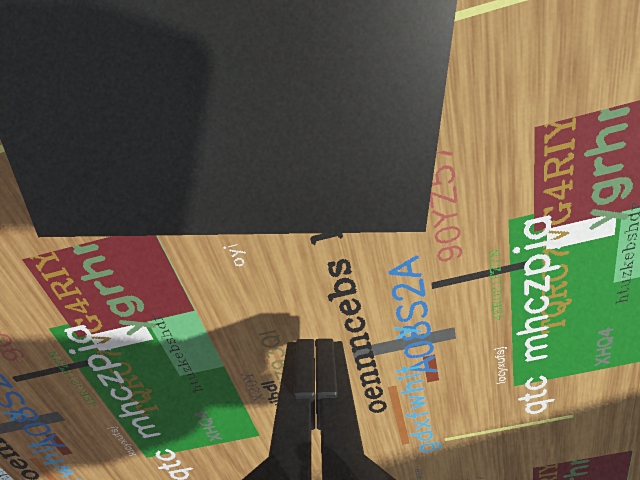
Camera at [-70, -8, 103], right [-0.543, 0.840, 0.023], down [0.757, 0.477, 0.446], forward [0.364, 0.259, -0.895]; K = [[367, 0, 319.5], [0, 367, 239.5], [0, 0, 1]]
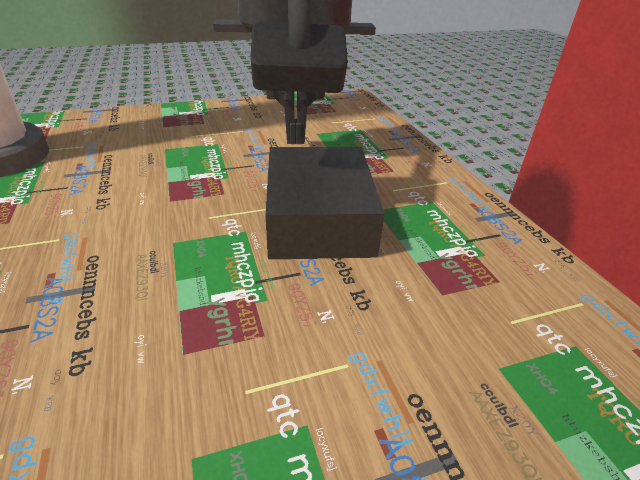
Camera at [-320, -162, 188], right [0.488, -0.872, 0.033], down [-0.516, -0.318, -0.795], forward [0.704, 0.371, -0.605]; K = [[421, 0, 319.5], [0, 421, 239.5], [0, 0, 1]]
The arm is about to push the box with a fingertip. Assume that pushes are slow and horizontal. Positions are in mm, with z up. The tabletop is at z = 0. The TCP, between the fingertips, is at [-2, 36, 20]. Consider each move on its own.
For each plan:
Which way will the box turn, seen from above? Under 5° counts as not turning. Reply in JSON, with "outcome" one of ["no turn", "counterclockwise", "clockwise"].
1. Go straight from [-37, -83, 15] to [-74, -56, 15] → {"outcome": "clockwise"}
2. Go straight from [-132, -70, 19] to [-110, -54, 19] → {"outcome": "no turn"}
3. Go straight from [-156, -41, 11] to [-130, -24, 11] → {"outcome": "clockwise"}
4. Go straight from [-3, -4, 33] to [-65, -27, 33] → {"outcome": "no turn"}
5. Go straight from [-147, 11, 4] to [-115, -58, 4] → {"outcome": "counterclockwise"}
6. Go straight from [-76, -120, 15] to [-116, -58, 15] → {"outcome": "clockwise"}
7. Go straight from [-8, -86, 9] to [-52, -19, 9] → {"outcome": "counterclockwise"}
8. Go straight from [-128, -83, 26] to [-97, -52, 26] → {"outcome": "no turn"}
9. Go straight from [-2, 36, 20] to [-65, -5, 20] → {"outcome": "counterclockwise"}
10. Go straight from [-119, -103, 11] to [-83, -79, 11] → {"outcome": "counterclockwise"}
